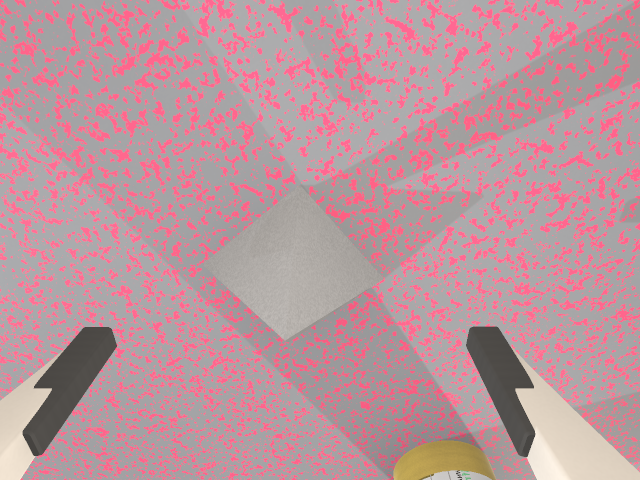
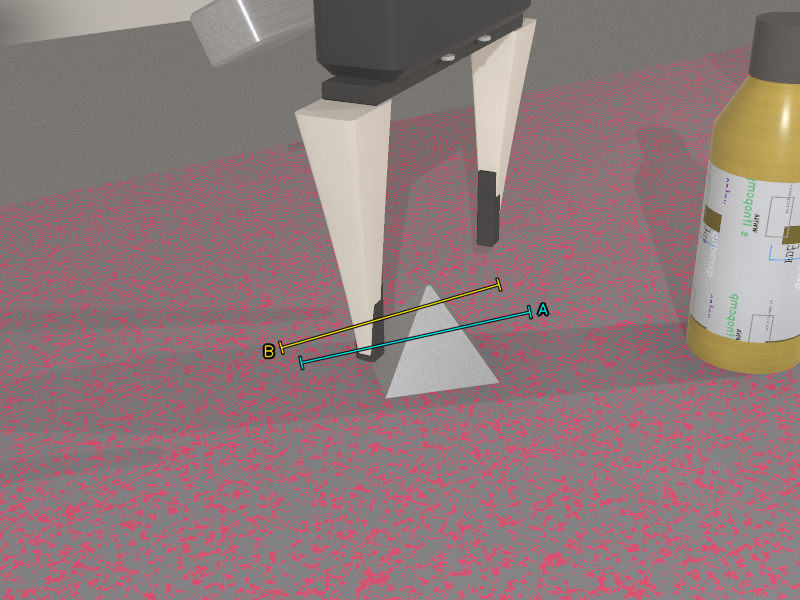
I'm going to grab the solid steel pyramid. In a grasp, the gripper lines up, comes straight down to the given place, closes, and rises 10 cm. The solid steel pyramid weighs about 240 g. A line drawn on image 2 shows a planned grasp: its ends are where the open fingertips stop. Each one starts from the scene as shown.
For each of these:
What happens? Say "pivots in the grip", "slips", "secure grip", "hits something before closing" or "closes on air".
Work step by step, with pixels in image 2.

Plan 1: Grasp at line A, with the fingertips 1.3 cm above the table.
Open fingertips: (301, 362) and (529, 312)
Way in: clear.
The fingers overlap it by 2.4 cm from their tips.
They meet a corner or a slope.
That's too steep for friction to hold.
Answer: slips

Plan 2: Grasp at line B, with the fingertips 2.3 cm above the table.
Open fingertips: (281, 347) and (498, 284)
Way in: clear.
The fingers overlap it by 0.9 cm from their tips.
They meet a corner or a slope.
That's too steep for friction to hold.
Answer: slips
